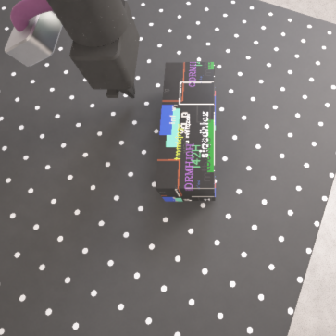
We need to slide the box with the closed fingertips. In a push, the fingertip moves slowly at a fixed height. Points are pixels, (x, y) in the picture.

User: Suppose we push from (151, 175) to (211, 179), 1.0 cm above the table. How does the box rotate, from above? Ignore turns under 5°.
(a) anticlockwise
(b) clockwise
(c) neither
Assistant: a
